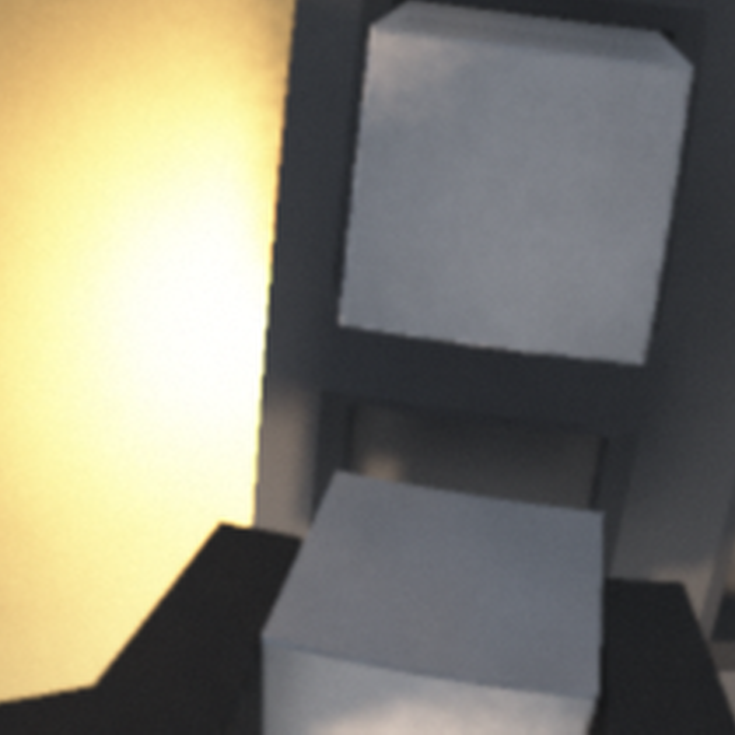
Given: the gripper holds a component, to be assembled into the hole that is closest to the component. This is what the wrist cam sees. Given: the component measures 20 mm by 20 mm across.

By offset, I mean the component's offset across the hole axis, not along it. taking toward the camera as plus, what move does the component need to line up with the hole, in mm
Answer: +1.0 mm
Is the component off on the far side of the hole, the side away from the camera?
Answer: Yes
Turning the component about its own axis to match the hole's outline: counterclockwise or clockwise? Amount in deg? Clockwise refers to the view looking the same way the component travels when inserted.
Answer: 0°
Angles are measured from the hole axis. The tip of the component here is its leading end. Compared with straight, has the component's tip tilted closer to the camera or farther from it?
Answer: Closer to the camera.
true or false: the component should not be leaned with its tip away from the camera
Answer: false
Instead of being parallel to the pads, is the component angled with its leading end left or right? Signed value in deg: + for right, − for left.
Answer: 3
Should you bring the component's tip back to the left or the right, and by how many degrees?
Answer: The left, 3°
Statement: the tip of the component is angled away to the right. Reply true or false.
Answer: true
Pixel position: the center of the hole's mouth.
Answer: (461, 540)
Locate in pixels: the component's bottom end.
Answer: (454, 589)
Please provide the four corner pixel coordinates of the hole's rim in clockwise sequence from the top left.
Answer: (344, 413), (611, 448), (570, 647), (325, 615)
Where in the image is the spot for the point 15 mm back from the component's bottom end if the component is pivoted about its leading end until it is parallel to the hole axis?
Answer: (438, 711)
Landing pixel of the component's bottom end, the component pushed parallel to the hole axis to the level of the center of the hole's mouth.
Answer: (460, 549)
